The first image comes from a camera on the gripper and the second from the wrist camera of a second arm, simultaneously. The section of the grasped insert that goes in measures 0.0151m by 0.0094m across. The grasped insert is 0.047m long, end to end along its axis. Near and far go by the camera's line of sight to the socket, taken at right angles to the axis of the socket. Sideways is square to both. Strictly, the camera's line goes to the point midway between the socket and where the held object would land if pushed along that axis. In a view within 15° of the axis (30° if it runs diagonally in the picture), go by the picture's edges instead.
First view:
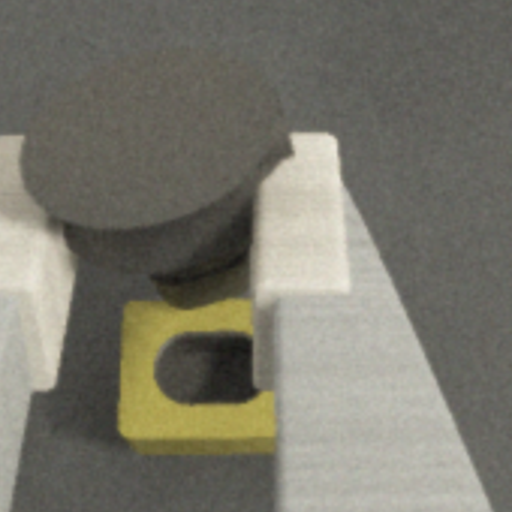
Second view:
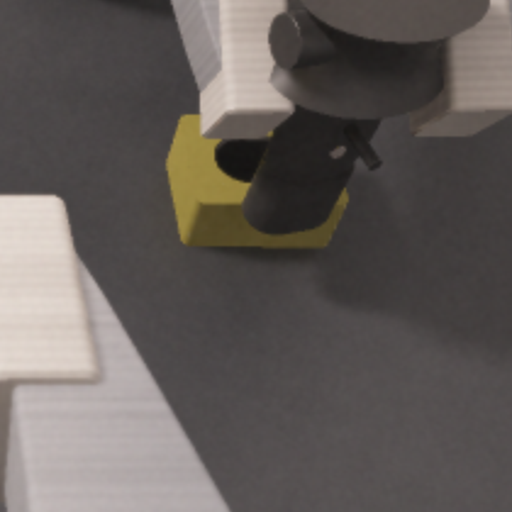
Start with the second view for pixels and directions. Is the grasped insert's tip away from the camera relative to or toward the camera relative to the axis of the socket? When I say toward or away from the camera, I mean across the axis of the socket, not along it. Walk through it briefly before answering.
The second view: tip at (284,212), socket at (262,158)
The first view: tip at (208,274), socket at (211,367)
Let g be the gap along the axis, d the offset away from the second view's camera, and s the offset to the right in the second view
s ≈ 6.5 mm
In the second view it looks -7.0 mm out along the axis: 0.7 g + 0.71 d - 0.01 s = -7.0
In the first view it looks 12.9 mm out along the axis: 0.28 g - 0.69 d + 0.67 s = 12.9
Solving: g = 1.9 mm, d = -11.6 mm
So: Toward

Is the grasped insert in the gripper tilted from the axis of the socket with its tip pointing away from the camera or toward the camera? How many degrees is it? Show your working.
If it were straight, the grasped insert would be seen about 43° from end-on
It's seen about 46° from end-on
Its top leans 46 - 43 = 3° away from the camera, so its tip points toward the camera
So: Toward, 3 degrees

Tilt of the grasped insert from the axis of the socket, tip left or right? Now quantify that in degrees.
Left, 2 degrees

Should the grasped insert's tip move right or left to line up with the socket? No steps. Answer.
Left

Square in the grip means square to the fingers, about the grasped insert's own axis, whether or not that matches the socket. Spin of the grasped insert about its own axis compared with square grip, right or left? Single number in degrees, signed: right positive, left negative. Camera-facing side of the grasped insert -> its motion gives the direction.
16

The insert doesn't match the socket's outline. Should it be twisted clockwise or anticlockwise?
clockwise

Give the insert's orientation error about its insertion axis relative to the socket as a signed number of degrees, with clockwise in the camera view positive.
-16°
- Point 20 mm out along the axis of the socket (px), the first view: (198,324)
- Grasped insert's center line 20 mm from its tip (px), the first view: (186,225)
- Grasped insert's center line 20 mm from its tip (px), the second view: (326,126)
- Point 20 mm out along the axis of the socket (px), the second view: (295,76)
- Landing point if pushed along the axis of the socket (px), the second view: (280,219)
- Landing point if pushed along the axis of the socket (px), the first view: (209,279)

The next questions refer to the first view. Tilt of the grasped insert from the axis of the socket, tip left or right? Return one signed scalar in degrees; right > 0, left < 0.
4

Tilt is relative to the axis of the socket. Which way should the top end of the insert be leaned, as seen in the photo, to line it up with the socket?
Right
